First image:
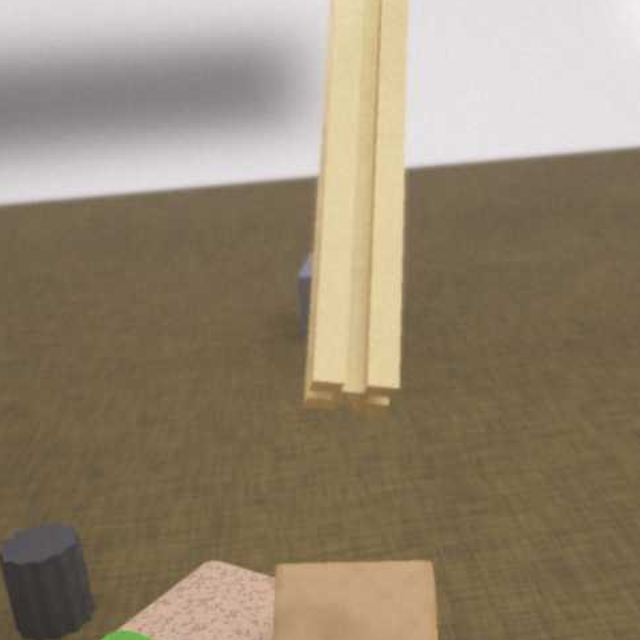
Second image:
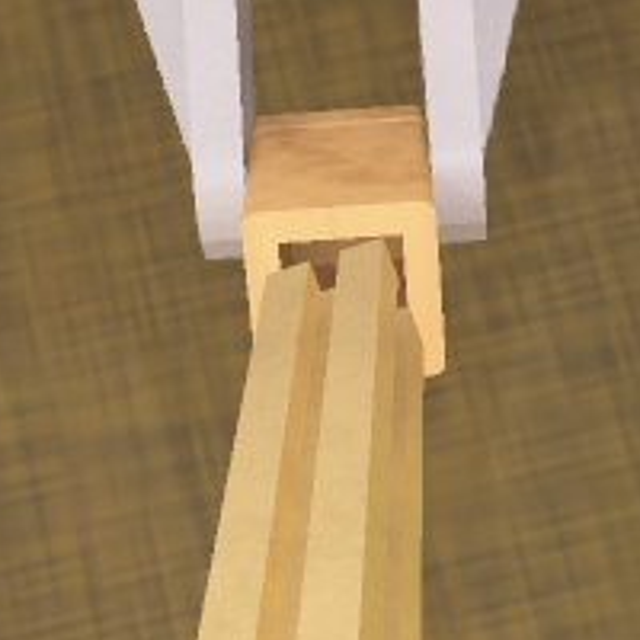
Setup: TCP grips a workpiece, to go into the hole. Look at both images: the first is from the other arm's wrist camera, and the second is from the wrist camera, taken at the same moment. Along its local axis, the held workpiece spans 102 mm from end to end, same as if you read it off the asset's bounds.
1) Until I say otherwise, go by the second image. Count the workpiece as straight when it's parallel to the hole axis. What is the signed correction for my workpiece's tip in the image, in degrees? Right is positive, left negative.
-2°

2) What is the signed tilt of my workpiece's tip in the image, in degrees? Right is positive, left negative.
2°

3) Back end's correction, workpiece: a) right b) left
a

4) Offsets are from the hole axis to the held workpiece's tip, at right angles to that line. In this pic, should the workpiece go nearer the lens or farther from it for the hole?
Farther

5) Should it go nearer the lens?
No

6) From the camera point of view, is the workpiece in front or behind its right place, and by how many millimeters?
In front, 7.8 mm

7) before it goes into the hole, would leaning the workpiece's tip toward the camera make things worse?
no

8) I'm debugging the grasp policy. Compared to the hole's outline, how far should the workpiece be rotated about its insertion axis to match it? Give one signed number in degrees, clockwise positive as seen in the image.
16°

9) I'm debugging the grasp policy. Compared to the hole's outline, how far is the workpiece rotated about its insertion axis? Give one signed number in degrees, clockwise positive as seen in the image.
-16°

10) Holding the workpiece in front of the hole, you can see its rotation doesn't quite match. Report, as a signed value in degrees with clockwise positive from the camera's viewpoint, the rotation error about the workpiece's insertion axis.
-16 degrees
